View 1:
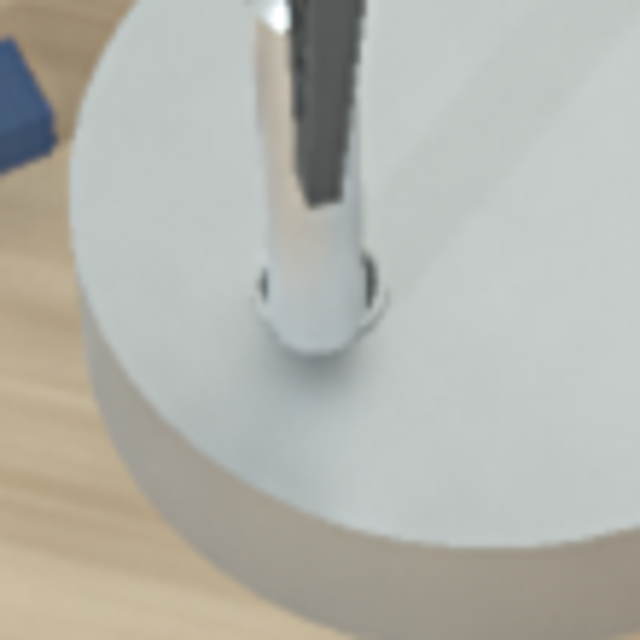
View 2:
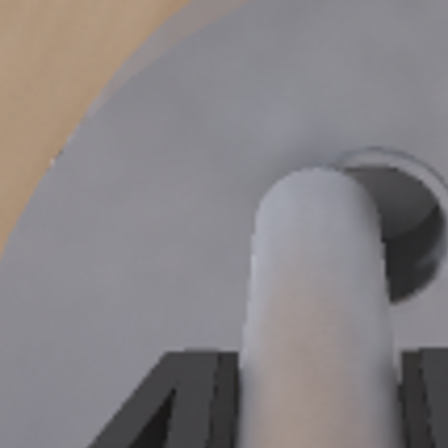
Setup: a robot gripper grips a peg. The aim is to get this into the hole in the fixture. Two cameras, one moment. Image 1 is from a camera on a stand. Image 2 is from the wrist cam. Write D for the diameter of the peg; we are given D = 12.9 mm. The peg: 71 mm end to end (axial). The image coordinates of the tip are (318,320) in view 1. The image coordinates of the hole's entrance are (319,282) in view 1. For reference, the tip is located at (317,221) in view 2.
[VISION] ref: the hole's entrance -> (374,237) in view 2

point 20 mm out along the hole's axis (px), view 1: (317,198)
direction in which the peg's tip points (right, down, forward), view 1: [-0.03, 0.69, 0.73]
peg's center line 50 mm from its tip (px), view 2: (320,432)
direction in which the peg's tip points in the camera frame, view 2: [0.00, -0.24, 0.97]
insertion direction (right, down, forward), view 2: [0.06, -0.24, 0.97]
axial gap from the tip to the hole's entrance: 0 mm
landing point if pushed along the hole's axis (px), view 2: (317,220)
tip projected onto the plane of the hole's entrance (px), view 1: (318,321)
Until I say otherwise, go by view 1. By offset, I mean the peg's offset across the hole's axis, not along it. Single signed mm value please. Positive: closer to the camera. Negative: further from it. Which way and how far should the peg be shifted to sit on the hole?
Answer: -6
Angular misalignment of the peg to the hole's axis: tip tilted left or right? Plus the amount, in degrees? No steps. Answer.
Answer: right, 1°
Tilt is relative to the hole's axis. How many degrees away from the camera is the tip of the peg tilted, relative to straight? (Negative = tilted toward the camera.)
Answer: -3°
